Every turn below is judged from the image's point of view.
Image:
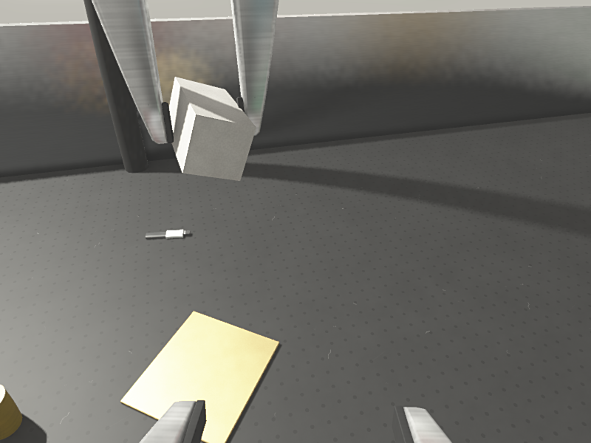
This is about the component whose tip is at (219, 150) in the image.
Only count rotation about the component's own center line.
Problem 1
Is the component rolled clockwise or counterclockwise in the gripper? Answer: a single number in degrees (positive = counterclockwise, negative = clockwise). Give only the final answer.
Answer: -20
